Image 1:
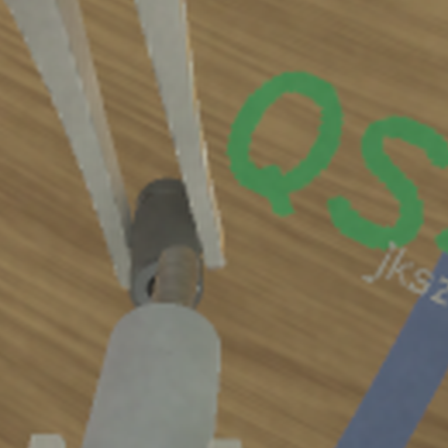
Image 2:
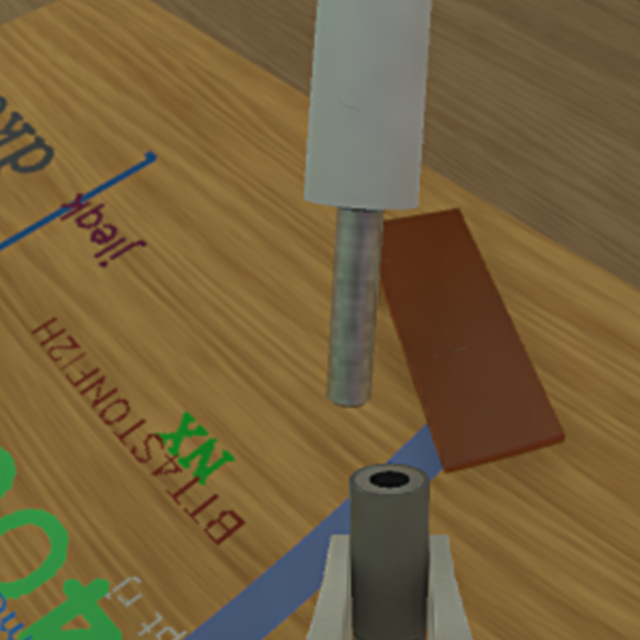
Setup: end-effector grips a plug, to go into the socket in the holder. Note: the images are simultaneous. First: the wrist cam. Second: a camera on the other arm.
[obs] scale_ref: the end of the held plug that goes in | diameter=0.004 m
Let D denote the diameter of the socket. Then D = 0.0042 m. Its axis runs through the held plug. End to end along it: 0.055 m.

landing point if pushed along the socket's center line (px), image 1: (179, 213)
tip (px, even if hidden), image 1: (179, 260)
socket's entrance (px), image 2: (389, 479)
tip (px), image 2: (348, 402)
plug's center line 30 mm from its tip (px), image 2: (370, 60)
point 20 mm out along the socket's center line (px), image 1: (163, 380)
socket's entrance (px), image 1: (165, 288)
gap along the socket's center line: 1.2 cm
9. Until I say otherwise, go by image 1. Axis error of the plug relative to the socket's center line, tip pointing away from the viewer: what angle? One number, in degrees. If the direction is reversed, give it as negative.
-1
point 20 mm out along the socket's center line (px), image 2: (389, 294)
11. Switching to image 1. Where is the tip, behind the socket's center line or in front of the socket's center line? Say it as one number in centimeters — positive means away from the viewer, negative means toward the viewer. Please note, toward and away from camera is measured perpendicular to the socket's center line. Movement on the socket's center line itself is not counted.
-0.9
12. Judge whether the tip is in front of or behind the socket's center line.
in front
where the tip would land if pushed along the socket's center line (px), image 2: (349, 518)
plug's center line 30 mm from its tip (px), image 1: (151, 426)
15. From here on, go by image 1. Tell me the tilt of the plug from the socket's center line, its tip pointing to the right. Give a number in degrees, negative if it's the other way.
4
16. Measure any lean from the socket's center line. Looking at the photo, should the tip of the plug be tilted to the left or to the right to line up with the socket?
To the left.
